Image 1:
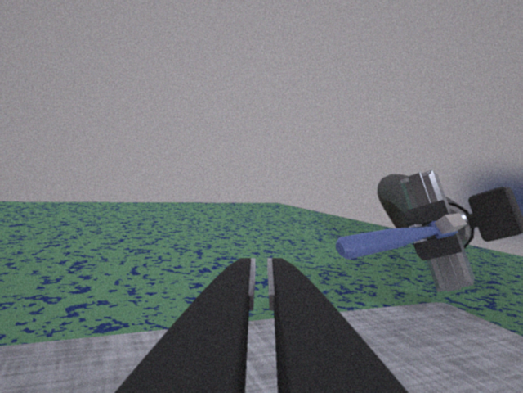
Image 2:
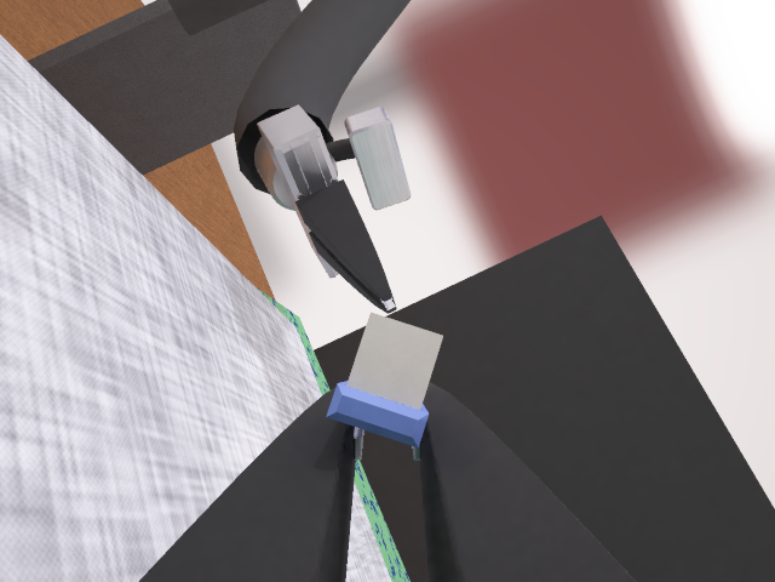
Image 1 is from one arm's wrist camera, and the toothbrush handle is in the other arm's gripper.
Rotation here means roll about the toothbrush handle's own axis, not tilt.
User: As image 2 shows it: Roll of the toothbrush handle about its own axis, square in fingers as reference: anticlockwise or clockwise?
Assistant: clockwise
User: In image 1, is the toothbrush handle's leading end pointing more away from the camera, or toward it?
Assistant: toward
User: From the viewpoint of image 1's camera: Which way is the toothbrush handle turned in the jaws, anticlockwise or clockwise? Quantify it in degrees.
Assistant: anticlockwise, 18°
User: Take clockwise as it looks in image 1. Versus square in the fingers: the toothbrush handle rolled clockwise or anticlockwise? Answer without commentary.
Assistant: anticlockwise
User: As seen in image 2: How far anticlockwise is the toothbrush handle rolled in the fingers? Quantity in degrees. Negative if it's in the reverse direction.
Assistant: -18
